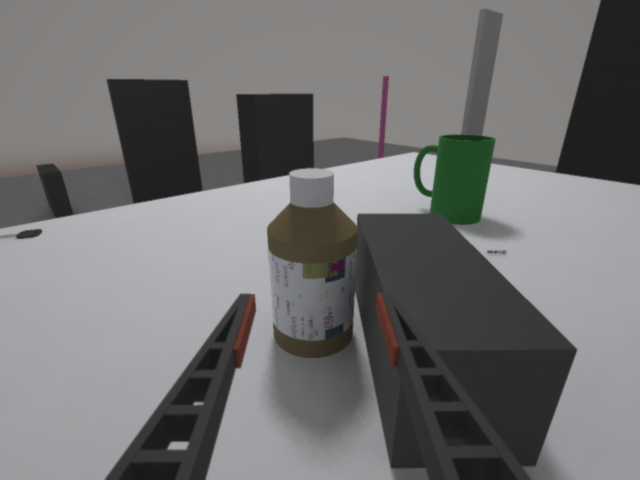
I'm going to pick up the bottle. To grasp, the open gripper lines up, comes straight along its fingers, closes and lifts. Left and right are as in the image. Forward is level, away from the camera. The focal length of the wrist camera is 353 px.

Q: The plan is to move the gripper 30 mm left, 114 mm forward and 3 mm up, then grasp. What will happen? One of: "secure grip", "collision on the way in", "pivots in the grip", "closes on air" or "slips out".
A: collision on the way in

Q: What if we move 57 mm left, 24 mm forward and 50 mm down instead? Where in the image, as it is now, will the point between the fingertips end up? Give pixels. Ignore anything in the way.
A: [192, 364]

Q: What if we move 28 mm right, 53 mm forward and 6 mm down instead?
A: [374, 251]

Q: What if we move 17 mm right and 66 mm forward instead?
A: [349, 229]

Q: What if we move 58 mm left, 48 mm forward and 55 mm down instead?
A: [208, 339]
